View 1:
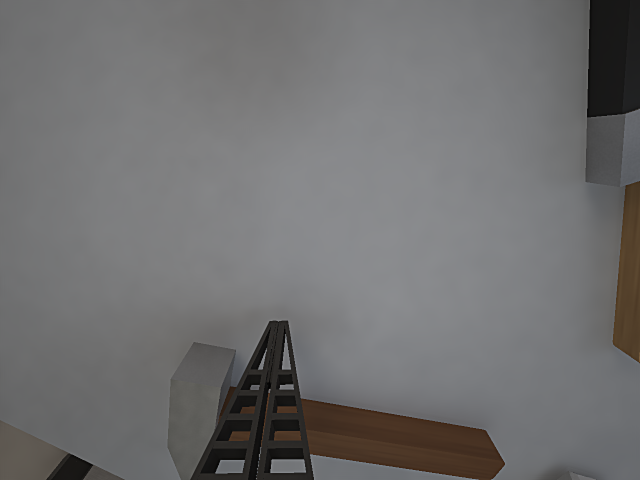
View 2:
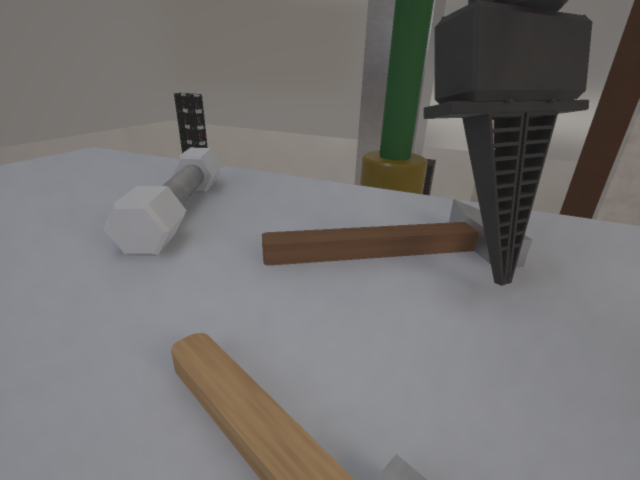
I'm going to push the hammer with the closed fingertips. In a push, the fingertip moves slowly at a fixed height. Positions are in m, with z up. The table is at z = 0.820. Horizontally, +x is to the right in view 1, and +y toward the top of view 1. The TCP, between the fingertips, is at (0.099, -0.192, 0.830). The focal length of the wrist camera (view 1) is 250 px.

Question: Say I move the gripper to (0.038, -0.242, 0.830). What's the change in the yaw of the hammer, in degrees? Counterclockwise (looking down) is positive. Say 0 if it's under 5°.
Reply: 43
